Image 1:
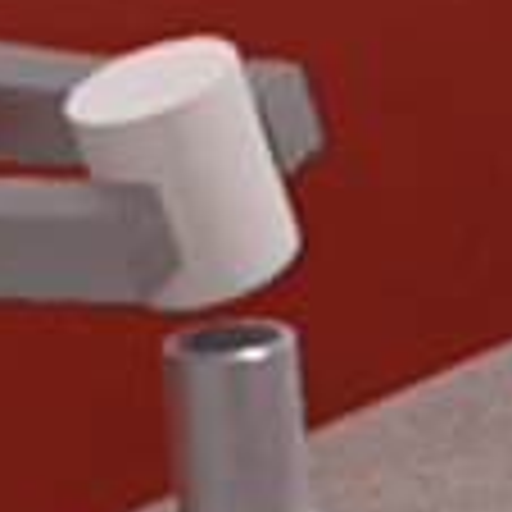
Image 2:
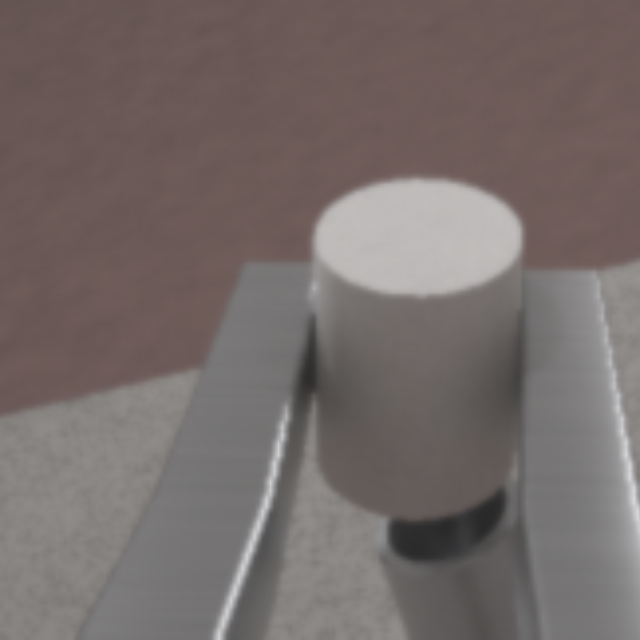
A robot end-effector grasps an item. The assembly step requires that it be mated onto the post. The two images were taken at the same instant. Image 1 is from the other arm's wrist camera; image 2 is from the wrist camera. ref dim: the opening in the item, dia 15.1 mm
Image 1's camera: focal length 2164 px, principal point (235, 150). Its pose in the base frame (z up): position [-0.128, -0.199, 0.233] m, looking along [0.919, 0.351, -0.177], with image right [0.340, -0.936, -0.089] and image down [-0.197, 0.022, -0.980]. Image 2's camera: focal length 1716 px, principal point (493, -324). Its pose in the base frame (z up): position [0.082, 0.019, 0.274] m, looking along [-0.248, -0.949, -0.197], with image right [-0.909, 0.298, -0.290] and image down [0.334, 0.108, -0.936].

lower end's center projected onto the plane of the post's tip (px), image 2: (441, 523)
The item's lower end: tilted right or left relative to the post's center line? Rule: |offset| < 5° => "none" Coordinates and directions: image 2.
left
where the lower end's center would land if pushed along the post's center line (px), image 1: (222, 336)
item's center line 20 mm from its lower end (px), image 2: (418, 246)
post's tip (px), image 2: (446, 514)
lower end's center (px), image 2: (416, 450)
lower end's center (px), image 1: (216, 264)
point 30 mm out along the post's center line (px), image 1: (200, 47)
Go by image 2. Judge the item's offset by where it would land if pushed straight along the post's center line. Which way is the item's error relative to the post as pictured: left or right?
Left
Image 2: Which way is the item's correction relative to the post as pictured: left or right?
Right
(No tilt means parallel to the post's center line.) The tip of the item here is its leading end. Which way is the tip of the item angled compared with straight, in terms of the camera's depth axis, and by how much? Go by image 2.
Away from the camera, 6.6°
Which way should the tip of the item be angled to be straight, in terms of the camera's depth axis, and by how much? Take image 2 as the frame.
Toward the camera, 6.6°
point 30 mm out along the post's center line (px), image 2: (343, 219)
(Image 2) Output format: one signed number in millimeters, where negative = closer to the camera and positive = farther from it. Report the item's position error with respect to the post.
-0.8
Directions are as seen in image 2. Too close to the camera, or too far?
Too close.
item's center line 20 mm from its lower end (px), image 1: (154, 90)
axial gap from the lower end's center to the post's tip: 7.6 mm
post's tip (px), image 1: (227, 338)
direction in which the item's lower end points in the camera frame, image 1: [0.30, 0.87, 0.38]
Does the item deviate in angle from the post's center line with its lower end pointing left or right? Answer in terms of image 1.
right
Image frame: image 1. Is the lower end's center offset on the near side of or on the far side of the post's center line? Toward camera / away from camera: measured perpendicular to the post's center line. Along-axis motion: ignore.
far side
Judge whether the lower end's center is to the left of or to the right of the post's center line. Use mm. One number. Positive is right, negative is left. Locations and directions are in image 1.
-0.4
